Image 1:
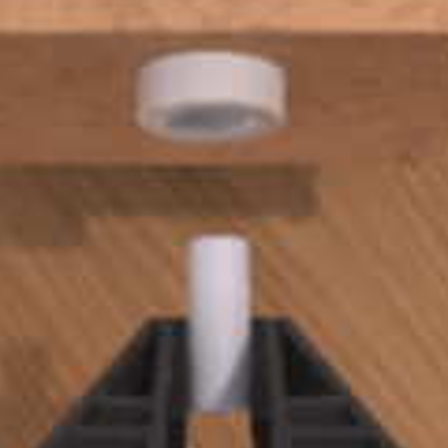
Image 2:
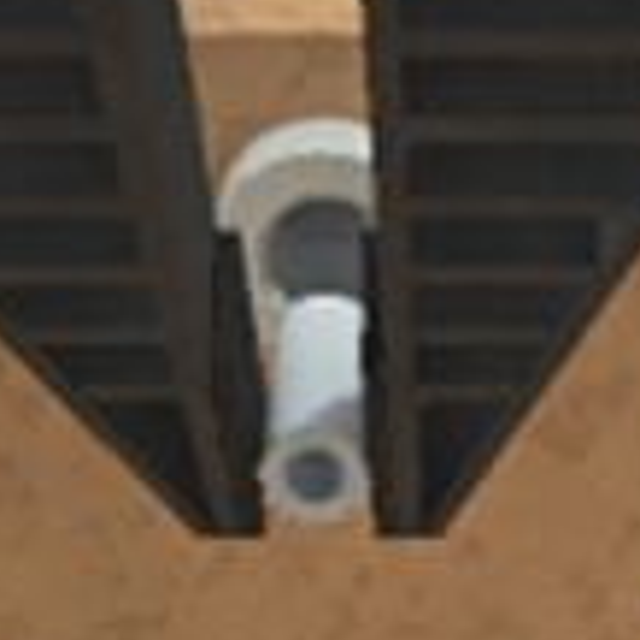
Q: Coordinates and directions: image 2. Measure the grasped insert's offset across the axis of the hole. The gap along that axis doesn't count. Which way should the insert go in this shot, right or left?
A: It should go left.
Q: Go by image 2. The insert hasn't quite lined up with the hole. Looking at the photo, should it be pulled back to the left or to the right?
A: It should be pulled back to the left.
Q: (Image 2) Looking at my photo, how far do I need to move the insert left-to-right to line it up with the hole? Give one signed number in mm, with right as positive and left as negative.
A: -1 mm
